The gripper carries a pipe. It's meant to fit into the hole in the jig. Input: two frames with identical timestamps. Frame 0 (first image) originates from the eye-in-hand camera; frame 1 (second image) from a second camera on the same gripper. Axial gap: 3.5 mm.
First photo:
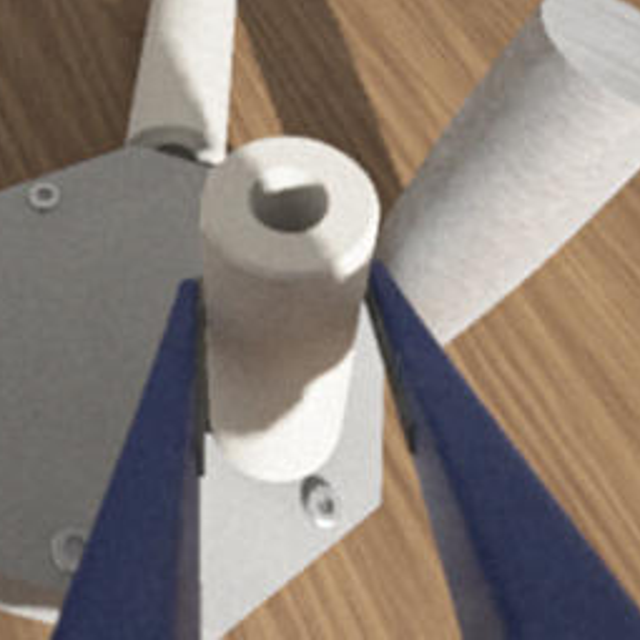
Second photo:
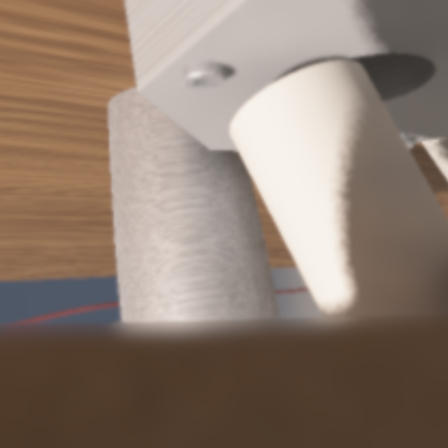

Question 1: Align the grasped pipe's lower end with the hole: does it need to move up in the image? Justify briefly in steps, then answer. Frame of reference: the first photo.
Leading end at (275, 412), hole at (220, 369)
Gap along the axis ≈ 3.5 mm
Pushed straight in, it lands at (268, 420)
Its miss has a component of 44.1 px down in the image
Scale that way ≈ 5.64 px/mm
Offset = 44.1 / 5.64 = 7.8 mm
=> yes

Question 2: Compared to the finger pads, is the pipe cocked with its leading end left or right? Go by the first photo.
left

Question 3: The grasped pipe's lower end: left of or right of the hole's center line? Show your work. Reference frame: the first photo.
Leading end at (275, 412), hole at (220, 369)
Gap along the axis ≈ 3.5 mm
Pushed straight in, it lands at (268, 420)
Its miss has a component of 48.9 px right
Scale that way ≈ 5.48 px/mm
Offset = 48.9 / 5.48 = 8.9 mm
=> right

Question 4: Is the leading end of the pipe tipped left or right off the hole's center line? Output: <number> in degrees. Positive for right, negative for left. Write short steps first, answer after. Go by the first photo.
Leading end at (275, 412)
50 mm back along its center line: (286, 235)
If it were straight, that would be at (400, 255)
The difference has a component of 107.4 px left
At about 7.16 px/mm, that's 107.4 / 7.16 = 15.0 mm
Its rear end leans asin(15.0 / 50) = 17° that way, so its leading end points right
=> 17

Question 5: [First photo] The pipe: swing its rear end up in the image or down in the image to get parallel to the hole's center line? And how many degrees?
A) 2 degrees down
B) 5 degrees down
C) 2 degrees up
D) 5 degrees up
A

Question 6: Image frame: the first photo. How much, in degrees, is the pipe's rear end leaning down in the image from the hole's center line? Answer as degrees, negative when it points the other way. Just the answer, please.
-2
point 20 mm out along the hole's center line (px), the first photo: (255, 314)
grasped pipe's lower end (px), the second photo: (298, 103)
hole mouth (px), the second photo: (364, 82)
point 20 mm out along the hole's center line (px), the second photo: (387, 203)
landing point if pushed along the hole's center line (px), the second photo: (295, 81)

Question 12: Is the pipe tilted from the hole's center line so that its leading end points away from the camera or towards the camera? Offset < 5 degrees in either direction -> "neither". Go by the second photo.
neither

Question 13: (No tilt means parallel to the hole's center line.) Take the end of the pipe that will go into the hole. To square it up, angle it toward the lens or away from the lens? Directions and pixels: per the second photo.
Toward the lens
